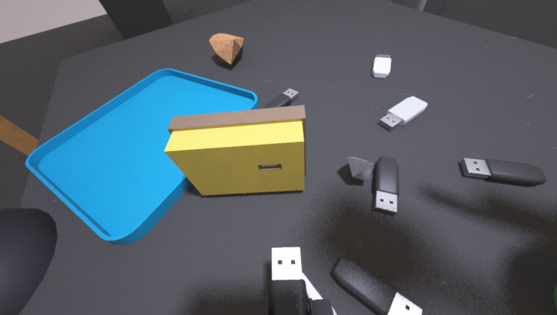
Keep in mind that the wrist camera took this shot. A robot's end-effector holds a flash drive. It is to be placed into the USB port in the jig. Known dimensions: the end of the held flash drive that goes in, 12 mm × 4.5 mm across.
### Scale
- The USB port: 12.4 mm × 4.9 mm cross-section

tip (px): (285, 248)
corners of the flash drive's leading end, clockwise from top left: (271, 247), (300, 246), (299, 249), (271, 250)
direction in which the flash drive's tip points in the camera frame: [-0.02, -0.79, 0.61]
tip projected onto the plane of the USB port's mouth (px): (283, 164)
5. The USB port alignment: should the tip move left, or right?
left
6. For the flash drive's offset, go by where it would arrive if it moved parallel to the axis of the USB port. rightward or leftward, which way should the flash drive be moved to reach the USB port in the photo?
leftward
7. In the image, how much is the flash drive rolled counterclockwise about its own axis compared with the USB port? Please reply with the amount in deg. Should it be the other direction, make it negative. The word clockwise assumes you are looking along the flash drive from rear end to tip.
-6
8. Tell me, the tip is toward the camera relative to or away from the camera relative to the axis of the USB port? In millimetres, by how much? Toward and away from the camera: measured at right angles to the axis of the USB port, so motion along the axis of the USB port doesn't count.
toward, 2.6 mm
